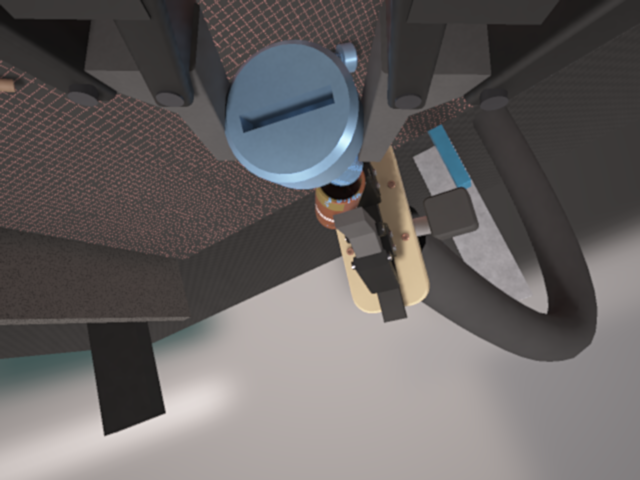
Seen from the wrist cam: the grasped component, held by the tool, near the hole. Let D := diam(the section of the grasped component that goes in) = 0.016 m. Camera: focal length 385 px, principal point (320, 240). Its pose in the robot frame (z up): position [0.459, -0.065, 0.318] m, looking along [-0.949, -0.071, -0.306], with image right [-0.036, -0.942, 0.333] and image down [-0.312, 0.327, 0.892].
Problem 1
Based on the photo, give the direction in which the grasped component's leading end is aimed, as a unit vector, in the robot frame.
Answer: [-0.93, -0.29, -0.24]
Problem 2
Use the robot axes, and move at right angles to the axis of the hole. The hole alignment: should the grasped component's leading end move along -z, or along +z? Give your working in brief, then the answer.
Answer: Move right ≈ -0.2 mm, along [-0.07, -0.87, 0.49]
Move to the far side ≈ -3.9 mm, along [0.12, -0.49, -0.86]
z: -0.2 × 0.49 + -3.9 × -0.86 = 3.3 mm
Answer: +z
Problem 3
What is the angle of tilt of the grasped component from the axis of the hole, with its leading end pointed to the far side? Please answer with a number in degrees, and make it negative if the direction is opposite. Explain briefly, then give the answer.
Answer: Leading end at (343, 166)
50 mm back along its center line: (312, 135)
If it were straight, that would be at (355, 95)
The difference has a component of 42.4 px to the near side
At about 3.43 px/mm, that's 42.4 / 3.43 = 12.4 mm
Its rear end leans asin(12.4 / 50) = 14° that way, so its leading end points to the far side
Answer: 14
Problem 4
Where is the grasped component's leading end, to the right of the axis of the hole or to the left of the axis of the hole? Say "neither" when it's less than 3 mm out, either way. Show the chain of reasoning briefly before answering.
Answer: Leading end at (343, 166), hole at (340, 179)
Gap along the axis ≈ 5.4 mm
Pushed straight in, it lands at (342, 171)
Its miss has a component of 0.5 px right
Scale that way ≈ 2.45 px/mm
Offset = 0.5 / 2.45 = 0.2 mm
Answer: neither
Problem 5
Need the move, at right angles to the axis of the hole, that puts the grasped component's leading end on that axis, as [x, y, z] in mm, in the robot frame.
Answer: [-0.4, 2.1, 3.3]
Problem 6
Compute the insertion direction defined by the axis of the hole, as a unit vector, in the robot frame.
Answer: [-0.99, 0.00, -0.13]
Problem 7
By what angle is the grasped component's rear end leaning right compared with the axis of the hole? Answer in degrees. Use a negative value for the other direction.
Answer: -11
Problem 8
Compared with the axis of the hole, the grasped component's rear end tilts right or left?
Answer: Left
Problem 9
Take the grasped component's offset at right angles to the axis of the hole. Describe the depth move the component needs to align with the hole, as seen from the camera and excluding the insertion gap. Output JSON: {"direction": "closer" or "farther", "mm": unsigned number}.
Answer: {"direction": "closer", "mm": 3.9}
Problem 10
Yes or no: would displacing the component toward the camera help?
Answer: Yes
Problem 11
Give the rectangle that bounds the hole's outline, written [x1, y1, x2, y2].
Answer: [318, 159, 361, 200]
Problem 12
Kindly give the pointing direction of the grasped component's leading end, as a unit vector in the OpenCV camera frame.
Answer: [0.22, -0.02, 0.97]
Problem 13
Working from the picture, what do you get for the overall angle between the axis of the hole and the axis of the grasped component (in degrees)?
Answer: 18°
